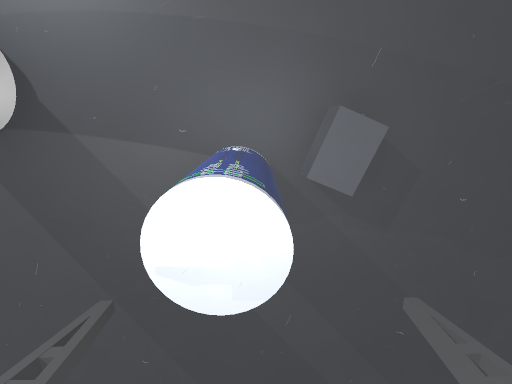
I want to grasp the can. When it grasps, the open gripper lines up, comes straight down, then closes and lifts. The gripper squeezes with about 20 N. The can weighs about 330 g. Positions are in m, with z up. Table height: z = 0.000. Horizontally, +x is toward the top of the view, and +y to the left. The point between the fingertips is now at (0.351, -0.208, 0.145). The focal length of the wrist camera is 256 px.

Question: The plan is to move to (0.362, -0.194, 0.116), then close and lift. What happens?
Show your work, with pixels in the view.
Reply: Open fingertips: (112, 239) and (339, 237)
Their height above the table: 0.116 m
Way in: clear.
The fingers overlap it by 0.006 m from their tips.
Width at the pads: 0.065 m
Once gripped, the pads press on it about 5° from head-on.
Weight: about 330 g
Center of mass: (230, 205), 0.003 m horizontally from the middle of where it's gripped
The pads can hold that.
Answer: It's held firmly, and lifts cleanly.

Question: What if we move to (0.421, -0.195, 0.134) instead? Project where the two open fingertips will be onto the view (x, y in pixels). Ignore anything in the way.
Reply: (57, 95) and (377, 91)
